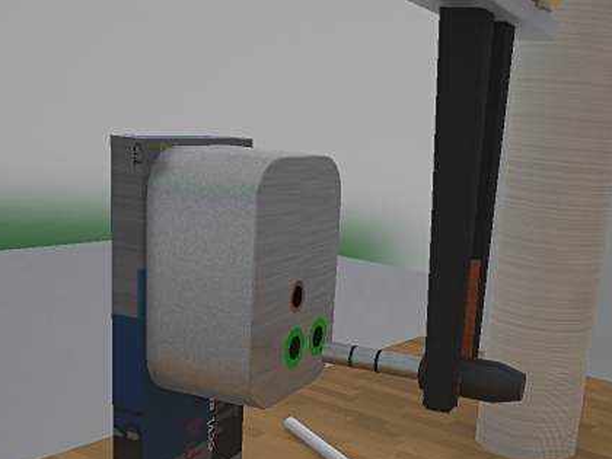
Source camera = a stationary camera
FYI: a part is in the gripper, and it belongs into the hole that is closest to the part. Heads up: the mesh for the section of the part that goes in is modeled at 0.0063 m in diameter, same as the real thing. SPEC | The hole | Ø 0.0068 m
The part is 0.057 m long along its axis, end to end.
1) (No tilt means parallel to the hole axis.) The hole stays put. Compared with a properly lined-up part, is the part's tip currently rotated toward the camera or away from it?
The tip is rotated 2° toward the camera.

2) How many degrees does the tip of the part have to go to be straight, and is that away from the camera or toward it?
2°, away from the camera
